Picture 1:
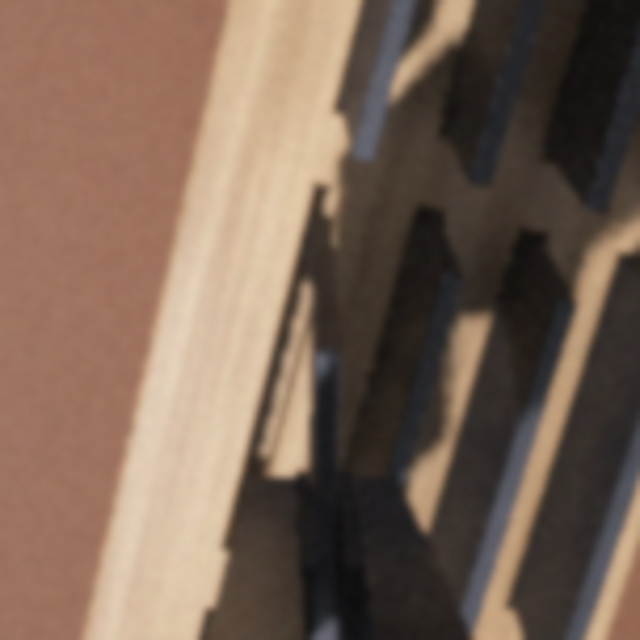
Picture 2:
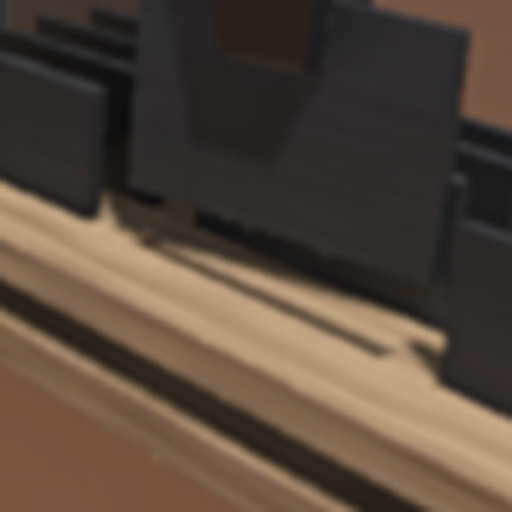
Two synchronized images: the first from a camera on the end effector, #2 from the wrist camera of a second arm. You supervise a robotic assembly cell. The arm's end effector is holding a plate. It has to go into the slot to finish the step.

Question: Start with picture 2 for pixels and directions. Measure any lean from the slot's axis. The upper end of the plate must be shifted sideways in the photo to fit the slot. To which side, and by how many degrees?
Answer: Left, 2°
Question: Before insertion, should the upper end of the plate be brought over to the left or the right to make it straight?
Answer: left
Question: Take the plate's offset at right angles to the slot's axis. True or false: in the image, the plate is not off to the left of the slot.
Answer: True
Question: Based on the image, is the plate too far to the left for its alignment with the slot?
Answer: No
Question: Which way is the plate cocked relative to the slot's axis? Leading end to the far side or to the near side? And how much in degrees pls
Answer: 2° to the far side
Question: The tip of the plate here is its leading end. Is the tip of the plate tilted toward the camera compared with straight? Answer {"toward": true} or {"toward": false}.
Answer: {"toward": false}
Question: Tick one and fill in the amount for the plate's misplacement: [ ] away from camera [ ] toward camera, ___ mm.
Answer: Away from camera, 3.5 mm
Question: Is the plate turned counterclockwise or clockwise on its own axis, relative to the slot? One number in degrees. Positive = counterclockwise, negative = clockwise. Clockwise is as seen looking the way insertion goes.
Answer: 13
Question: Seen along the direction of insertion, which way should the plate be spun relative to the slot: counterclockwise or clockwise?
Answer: It should be spun clockwise.
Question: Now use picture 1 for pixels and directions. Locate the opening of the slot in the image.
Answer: [281, 376]
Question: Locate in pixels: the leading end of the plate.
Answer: [318, 407]
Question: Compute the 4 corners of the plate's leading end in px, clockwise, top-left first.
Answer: [310, 213], [331, 214], [325, 584], [306, 584]
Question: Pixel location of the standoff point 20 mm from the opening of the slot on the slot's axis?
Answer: [283, 453]
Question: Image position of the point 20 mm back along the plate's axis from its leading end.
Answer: [321, 500]
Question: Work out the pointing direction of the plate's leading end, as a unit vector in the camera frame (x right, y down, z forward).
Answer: [0.02, -0.31, 0.95]
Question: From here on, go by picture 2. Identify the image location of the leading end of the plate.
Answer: [275, 232]
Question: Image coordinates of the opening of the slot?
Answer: [250, 290]
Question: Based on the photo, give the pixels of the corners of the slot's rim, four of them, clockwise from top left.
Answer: [124, 239], [144, 234], [396, 350], [377, 357]
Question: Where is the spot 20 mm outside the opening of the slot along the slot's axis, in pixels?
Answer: [260, 153]
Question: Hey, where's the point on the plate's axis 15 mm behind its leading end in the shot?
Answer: [285, 131]
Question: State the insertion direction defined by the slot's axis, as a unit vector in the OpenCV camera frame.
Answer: [0.01, 0.92, 0.38]
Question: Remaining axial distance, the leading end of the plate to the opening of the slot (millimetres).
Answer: 7.6 mm
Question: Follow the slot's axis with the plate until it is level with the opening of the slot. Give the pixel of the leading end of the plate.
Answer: [271, 282]
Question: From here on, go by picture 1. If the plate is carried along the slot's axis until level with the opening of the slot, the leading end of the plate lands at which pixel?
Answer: [316, 380]
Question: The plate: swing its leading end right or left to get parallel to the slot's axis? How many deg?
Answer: 1° left
